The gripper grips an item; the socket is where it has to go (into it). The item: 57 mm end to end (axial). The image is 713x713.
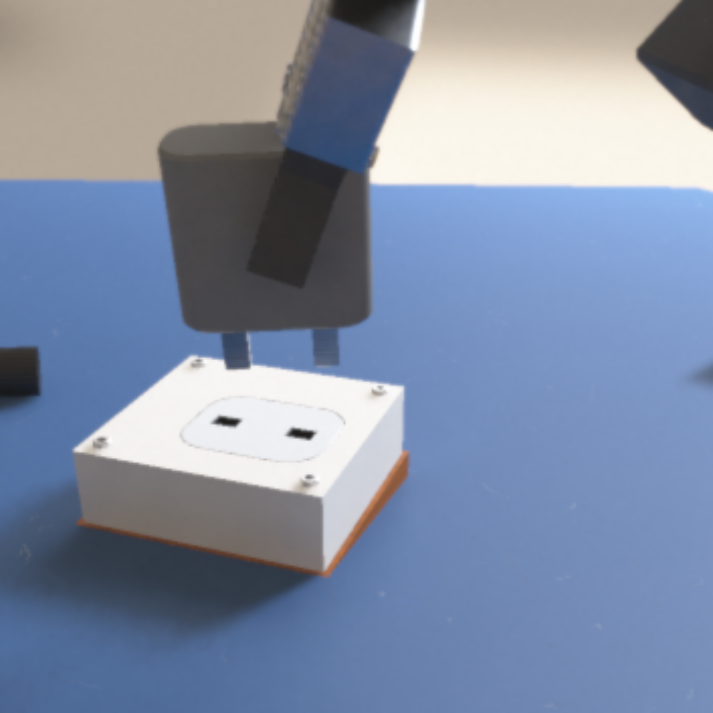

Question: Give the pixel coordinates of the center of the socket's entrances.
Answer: [263, 427]
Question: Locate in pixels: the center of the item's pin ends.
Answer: [282, 365]
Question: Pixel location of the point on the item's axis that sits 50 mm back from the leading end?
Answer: [266, 170]
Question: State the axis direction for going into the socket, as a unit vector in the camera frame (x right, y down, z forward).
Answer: [0.00, 0.87, 0.49]
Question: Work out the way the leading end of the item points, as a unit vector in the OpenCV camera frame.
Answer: [0.03, 0.80, 0.60]
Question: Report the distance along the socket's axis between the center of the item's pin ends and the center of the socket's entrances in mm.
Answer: 24 mm
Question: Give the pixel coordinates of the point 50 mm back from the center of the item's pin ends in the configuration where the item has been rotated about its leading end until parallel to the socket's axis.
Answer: [274, 160]
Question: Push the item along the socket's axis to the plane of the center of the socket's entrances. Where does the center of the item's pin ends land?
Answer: [286, 448]
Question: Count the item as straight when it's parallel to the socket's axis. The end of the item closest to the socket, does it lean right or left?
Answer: It leans right.
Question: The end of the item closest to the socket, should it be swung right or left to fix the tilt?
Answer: It should be swung left.
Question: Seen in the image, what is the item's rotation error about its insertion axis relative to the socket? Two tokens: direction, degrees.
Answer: anticlockwise 21.5
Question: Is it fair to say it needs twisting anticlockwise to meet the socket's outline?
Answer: No
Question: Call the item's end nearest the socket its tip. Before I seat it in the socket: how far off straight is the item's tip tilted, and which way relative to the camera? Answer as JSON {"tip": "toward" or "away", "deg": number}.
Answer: {"tip": "away", "deg": 7.7}
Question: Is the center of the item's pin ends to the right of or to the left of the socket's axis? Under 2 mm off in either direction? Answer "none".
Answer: Right
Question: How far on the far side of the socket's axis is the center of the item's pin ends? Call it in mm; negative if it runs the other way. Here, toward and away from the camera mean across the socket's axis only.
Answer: -13
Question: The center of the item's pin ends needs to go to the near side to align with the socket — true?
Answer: No
